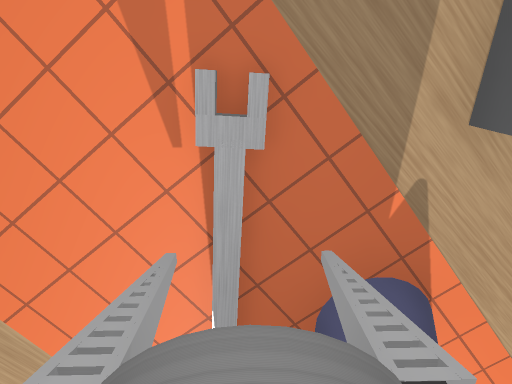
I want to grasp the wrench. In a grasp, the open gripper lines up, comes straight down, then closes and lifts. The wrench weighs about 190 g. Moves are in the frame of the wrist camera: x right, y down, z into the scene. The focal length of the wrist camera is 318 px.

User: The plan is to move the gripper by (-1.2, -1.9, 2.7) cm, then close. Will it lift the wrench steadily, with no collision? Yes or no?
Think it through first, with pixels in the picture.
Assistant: Open fingertips: (166, 209) and (287, 208)
Their height above the table: 0.5 cm
Way in: clear.
The fingers overlap it by 0.4 cm from their tips.
Width at the pads: 1.4 cm
Once gripped, the pads press on it head-on.
Weight: about 190 g
Center of mass: (227, 230), 1.3 cm horizontally from the middle of where it's gripped
The pads can hold that.
Answer: Yes
